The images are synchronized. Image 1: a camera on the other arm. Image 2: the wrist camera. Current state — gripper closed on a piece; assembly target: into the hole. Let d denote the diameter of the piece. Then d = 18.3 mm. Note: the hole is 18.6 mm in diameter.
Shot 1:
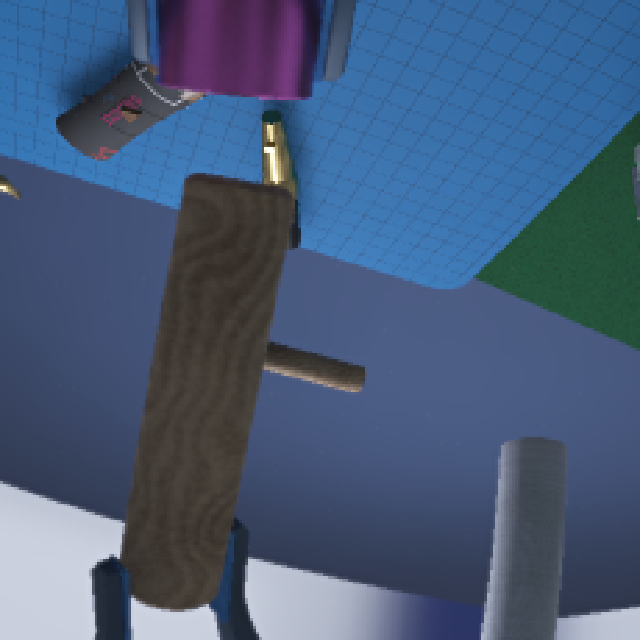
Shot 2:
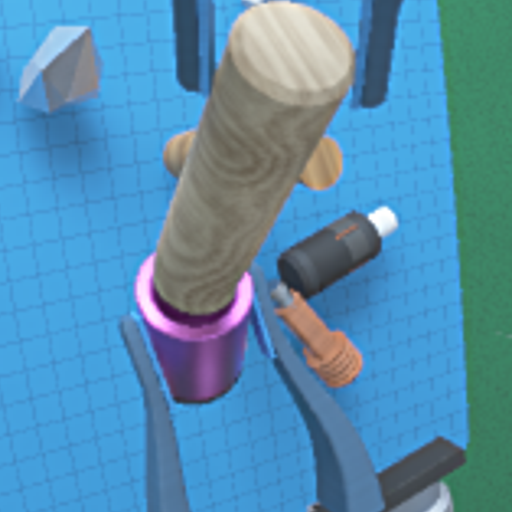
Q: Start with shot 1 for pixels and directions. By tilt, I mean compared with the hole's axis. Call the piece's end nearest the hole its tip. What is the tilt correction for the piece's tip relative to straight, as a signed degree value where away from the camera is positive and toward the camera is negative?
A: -11.2°
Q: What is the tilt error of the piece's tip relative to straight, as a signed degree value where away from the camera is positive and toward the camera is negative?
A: +11.2°
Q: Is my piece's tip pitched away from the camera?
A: Yes.
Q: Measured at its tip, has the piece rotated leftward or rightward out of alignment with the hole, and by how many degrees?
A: Rightward, 5.1°
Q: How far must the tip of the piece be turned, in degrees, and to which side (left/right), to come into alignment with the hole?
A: 5.1 degrees, left
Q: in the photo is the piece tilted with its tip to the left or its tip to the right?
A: right
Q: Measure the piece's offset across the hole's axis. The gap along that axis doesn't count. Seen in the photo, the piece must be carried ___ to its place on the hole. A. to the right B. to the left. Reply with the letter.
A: B
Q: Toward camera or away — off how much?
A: 5 mm toward the camera.
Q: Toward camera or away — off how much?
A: 5 mm toward the camera.
